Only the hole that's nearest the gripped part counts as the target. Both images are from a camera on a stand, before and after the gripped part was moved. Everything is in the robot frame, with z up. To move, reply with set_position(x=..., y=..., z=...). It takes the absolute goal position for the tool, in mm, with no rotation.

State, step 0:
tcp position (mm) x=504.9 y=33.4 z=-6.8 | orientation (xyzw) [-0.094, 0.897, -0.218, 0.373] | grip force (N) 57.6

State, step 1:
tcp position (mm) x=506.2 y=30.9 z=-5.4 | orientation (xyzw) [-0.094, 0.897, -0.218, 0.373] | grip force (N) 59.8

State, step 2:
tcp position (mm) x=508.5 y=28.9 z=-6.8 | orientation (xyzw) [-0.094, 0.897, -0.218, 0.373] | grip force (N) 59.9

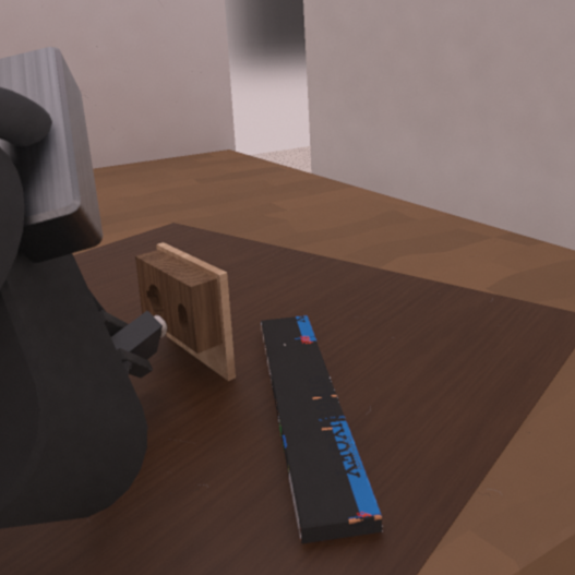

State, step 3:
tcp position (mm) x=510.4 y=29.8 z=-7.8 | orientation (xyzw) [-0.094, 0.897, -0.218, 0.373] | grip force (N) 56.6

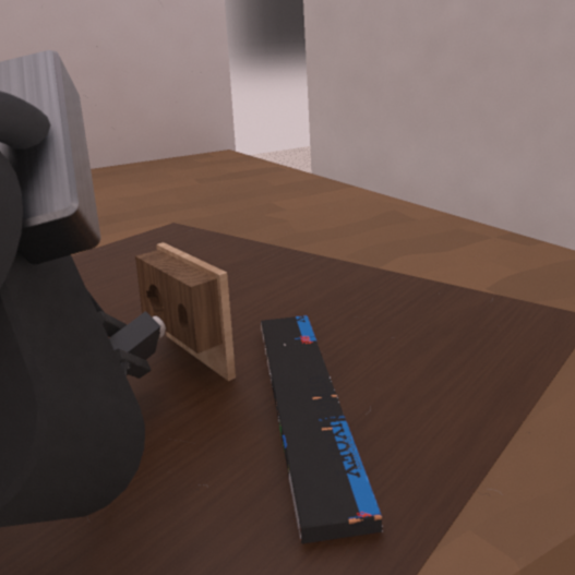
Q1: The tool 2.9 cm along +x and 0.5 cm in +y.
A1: set_position(x=539.4, y=34.8, z=-7.8)
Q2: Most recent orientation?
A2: [-0.094, 0.897, -0.218, 0.373]
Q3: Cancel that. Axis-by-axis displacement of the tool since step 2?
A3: x=1.9 y=0.9 z=-1.0
